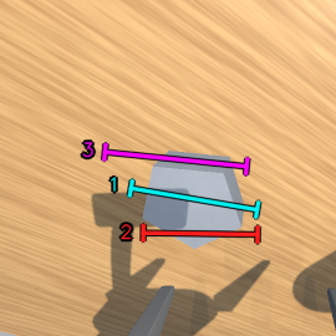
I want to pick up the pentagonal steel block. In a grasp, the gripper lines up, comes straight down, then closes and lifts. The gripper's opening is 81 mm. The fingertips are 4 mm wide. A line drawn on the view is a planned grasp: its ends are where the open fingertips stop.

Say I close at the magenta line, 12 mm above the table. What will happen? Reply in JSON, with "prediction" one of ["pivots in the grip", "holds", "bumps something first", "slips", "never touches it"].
{"prediction": "slips"}
